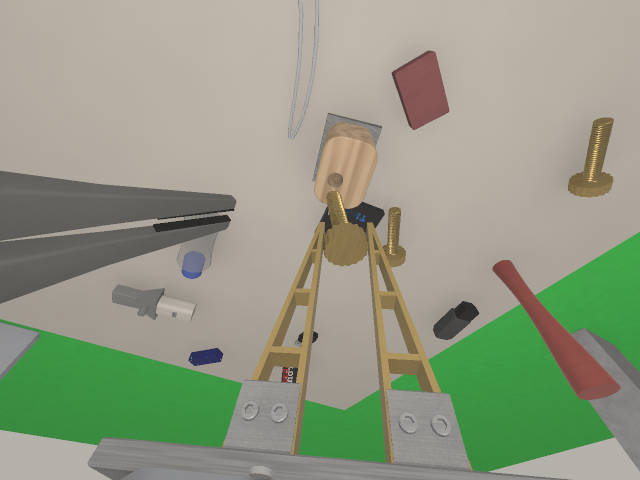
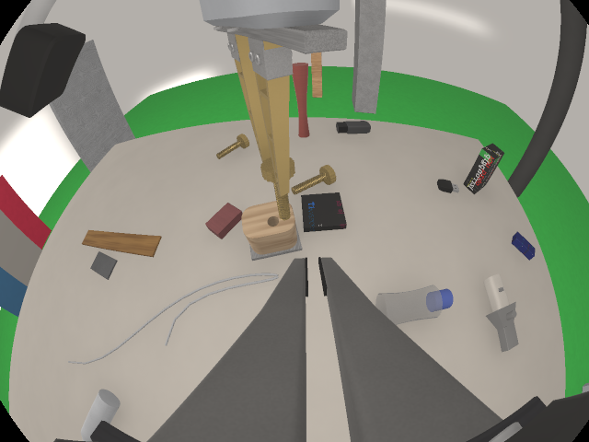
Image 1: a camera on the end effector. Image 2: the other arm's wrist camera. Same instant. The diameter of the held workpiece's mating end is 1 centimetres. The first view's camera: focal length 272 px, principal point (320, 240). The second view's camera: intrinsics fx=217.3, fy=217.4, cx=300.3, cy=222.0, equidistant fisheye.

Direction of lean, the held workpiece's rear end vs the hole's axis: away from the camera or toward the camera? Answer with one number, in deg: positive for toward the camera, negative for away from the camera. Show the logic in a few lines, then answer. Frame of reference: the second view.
Leading end at (285, 216)
20 mm back along its center line: (282, 198)
If it were straight, that would be at (282, 202)
The difference has a component of 3.8 px away from the camera
At about 1.0 px/mm, that's 3.8 / 1.0 = 3.8 mm
Its rear end leans asin(3.8 / 20) = 11° that way, so its leading end points toward the camera
Final answer: -11
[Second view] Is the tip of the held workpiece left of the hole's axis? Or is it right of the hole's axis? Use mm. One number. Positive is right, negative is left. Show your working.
Leading end at (285, 216), hole at (273, 221)
Gap along the axis ≈ 1.0 mm
Pushed straight in, it lands at (285, 217)
Its miss has a component of 12.7 px right
Scale that way ≈ 1.16 px/mm
Offset = 12.7 / 1.16 = 10.9 mm
Final answer: 10.9
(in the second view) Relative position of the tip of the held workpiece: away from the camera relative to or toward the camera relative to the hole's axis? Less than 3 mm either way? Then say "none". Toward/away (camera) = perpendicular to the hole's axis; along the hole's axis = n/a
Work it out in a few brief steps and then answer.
The second view: leading end at (285, 216), hole at (273, 221)
The first view: leading end at (333, 196), hole at (335, 180)
Let g be the gap along the axis, d the offset away from the second view's camera, and s the offset to the right in the second view
s ≈ 10.9 mm
In the second view it looks 1.2 mm out along the axis: 0.55 g + 0.83 d - 0.04 s = 1.2
In the first view it looks -0.2 mm across the axis (right is positive): 0.99 d - 0.15 s = -0.2
Solving: g = 0.8 mm, d = 1.4 mm
Final answer: none
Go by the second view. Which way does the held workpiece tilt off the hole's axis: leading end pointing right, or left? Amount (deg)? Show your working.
Leading end at (285, 216)
20 mm back along its center line: (282, 198)
If it were straight, that would be at (282, 202)
The difference has a component of 0.9 px right
At about 1.27 px/mm, that's 0.9 / 1.27 = 0.7 mm
Its rear end leans asin(0.7 / 20) = 2° that way, so its leading end points left
Final answer: left, 2 degrees
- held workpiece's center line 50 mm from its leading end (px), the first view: (345, 246)
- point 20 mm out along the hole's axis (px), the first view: (333, 194)
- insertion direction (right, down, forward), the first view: [0.09, -0.59, 0.80]
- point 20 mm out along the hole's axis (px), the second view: (269, 207)
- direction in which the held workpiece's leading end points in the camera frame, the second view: [0.05, 0.68, 0.73]
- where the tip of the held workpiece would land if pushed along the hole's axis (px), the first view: (333, 195)
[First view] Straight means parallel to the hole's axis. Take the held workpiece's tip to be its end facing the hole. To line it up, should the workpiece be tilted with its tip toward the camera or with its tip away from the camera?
Tilt it 4° with its tip away from the camera.
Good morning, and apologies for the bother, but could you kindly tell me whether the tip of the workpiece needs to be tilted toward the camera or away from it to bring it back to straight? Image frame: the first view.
Away
